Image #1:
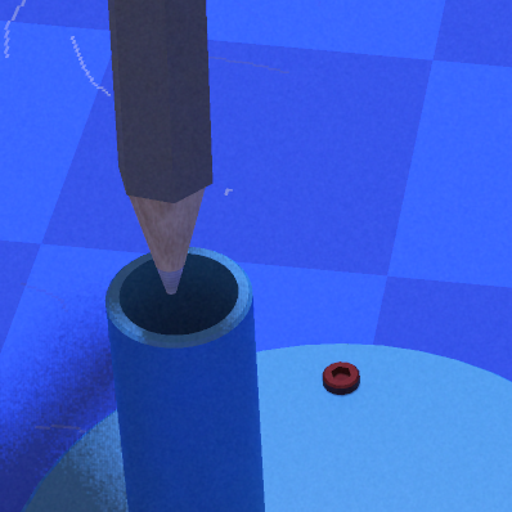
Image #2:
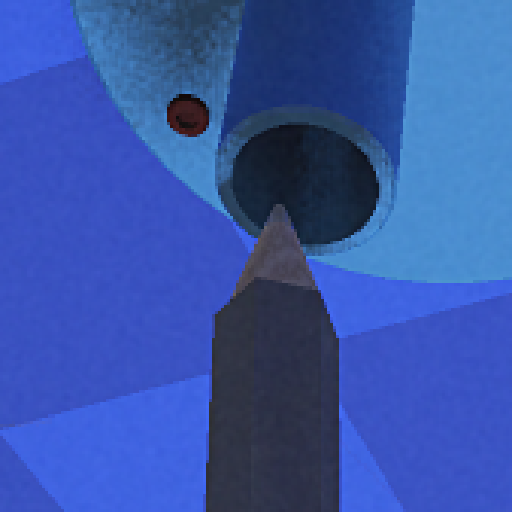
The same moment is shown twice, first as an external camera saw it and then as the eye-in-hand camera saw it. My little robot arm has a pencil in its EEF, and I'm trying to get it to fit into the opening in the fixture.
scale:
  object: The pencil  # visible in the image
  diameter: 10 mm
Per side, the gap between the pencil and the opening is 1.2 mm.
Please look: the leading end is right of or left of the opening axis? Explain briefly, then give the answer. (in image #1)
Leading end at [171, 291], opening at [179, 293]
Gap along the axis ≈ 2.3 mm
Pushed straight in, it lands at [172, 307]
Its miss has a component of 7.4 px left
Scale that way ≈ 9.61 px/mm
Offset = 7.4 / 9.61 = 0.8 mm
Answer: Left

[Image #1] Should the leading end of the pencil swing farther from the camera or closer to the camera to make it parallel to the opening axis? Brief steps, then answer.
If it were straight, the pencil would be seen about 46° from end-on
It's seen about 52° from end-on
Its rear end leans 52 - 46 = 6° farther from the camera, so its leading end points closer to the camera
Answer: Farther

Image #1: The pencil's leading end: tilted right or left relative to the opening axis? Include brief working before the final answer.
Leading end at [171, 291]
30 mm back along its center line: [159, 50]
If it were straight, that would be at [152, 68]
The difference has a component of 8.4 px right
At about 10.45 px/mm, that's 8.4 / 10.45 = 0.8 mm
Its rear end leans asin(0.8 / 30) = 2° that way, so its leading end points left
Answer: Left

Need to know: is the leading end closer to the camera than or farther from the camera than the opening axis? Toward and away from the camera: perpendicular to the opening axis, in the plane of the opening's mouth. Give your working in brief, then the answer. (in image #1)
Image #1: leading end at [171, 291], opening at [179, 293]
Image #2: leading end at [278, 208], opening at [305, 186]
Let g be the gap along the axis, d the offset away from image #1's camera, and s the offset to the right in image #1
s ≈ -0.8 mm
In image #1 it looks 0.3 mm out along the axis: 0.72 g + 0.69 d = 0.3
In image #2 it looks 2.2 mm out along the axis: 0.62 g - 0.57 d + 0.53 s = 2.2
Solving: g = 2.4 mm, d = -2.0 mm
Answer: Closer

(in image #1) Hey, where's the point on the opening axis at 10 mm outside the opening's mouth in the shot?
[173, 223]

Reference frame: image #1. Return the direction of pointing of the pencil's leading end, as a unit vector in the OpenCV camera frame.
[-0.06, 0.81, 0.58]

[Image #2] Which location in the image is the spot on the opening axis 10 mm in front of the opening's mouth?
[294, 265]

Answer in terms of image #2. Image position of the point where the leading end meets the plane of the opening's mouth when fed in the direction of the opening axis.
[281, 191]
